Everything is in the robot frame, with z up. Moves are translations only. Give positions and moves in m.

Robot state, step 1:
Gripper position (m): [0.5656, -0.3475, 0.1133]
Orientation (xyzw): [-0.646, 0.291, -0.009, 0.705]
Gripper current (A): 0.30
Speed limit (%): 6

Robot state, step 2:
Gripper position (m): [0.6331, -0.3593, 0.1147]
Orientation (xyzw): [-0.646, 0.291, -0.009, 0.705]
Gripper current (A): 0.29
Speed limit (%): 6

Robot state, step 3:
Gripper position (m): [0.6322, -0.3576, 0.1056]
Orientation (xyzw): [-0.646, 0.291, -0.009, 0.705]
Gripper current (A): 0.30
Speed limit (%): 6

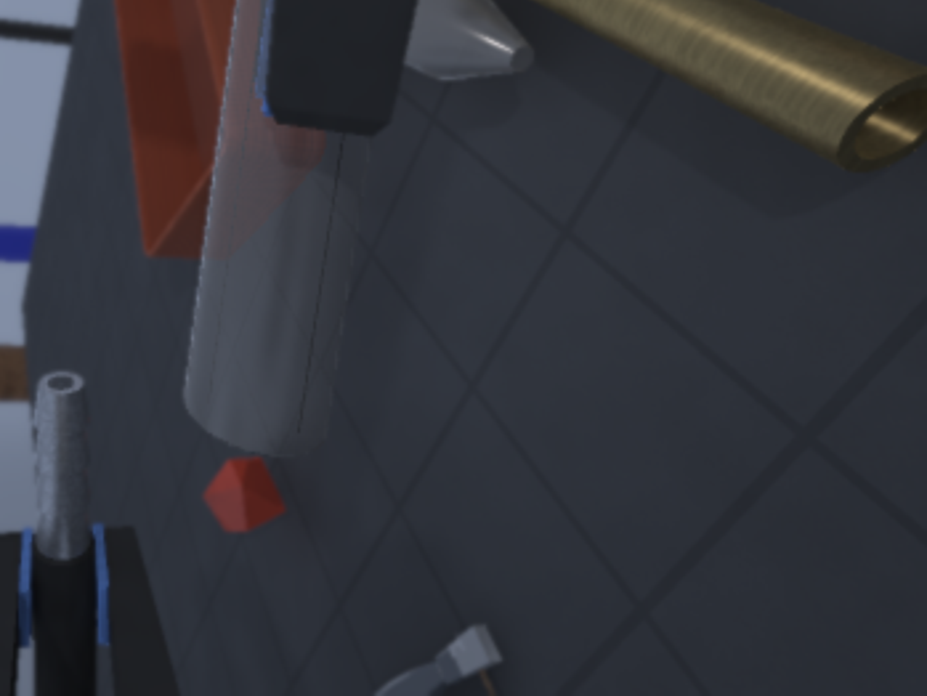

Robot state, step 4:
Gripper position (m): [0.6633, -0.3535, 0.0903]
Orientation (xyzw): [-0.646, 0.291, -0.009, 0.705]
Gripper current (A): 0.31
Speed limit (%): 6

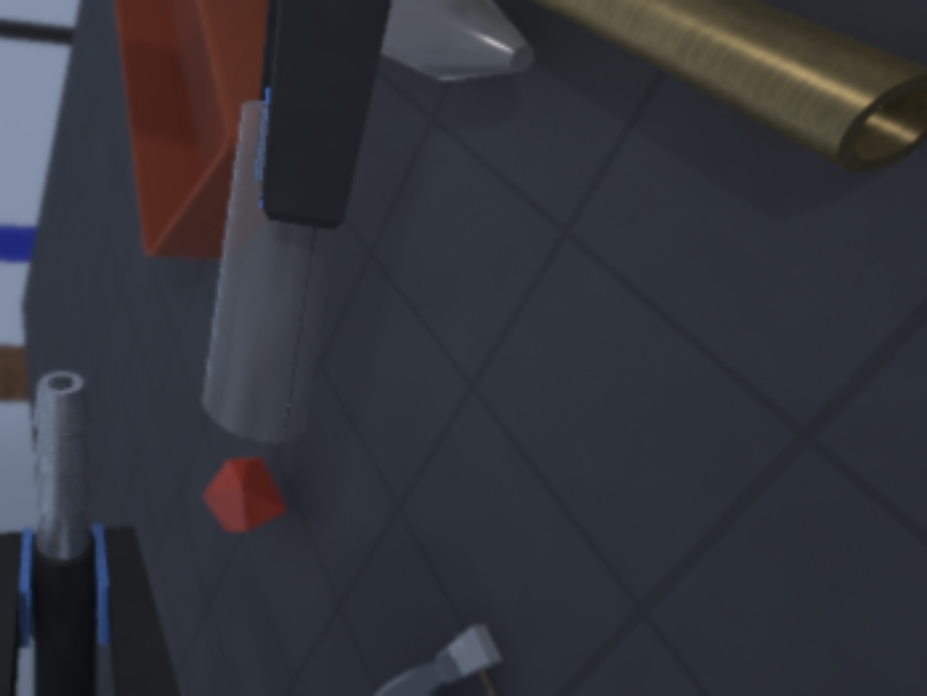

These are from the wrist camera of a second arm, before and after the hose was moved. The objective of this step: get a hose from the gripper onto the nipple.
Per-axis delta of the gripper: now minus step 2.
[0.0302, 0.0058, -0.0244]

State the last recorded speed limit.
6%

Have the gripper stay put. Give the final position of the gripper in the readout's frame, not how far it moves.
[0.6633, -0.3535, 0.0903]
